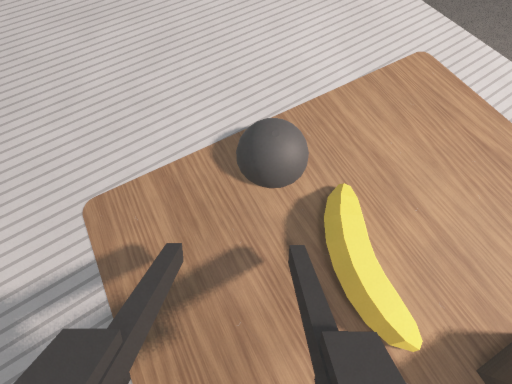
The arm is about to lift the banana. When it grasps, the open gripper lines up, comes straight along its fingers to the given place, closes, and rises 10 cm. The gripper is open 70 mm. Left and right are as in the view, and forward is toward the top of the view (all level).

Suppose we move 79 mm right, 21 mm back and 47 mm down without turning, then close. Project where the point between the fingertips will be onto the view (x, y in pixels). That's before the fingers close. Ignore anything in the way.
(333, 284)

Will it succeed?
No.
